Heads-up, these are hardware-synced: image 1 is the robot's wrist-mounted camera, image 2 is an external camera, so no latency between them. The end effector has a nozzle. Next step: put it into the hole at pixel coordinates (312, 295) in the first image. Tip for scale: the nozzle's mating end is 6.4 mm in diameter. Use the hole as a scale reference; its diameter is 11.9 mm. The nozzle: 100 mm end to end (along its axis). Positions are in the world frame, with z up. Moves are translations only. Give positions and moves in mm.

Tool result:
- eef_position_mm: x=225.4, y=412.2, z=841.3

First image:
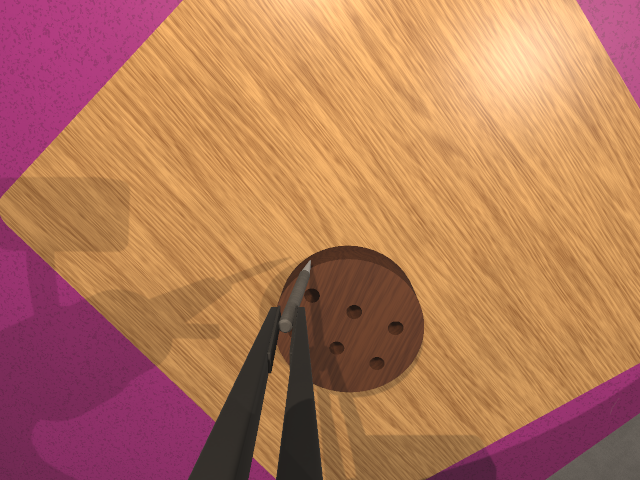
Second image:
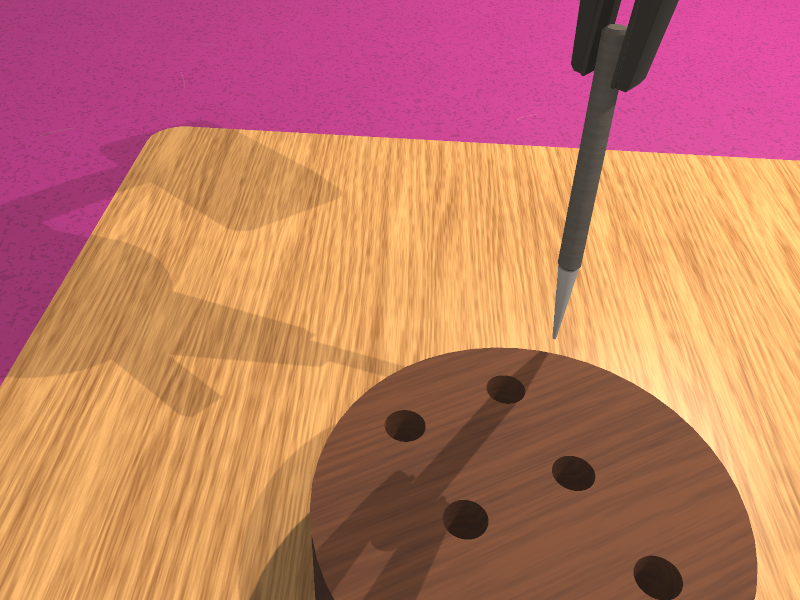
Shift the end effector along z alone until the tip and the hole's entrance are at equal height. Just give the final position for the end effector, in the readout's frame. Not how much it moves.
x=225.4, y=412.2, z=839.7
